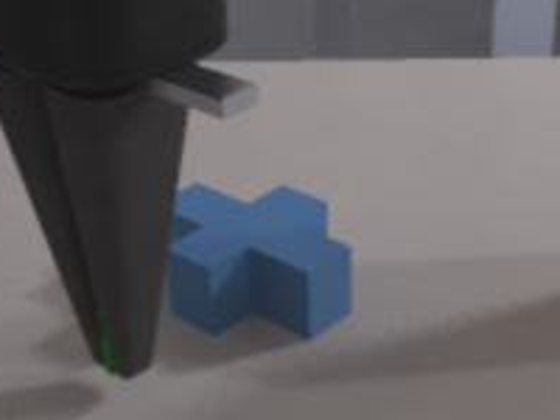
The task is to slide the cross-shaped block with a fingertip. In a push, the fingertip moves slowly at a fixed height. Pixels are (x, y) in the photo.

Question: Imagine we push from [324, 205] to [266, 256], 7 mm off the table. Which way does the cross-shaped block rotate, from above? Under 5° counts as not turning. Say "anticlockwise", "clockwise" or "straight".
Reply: straight
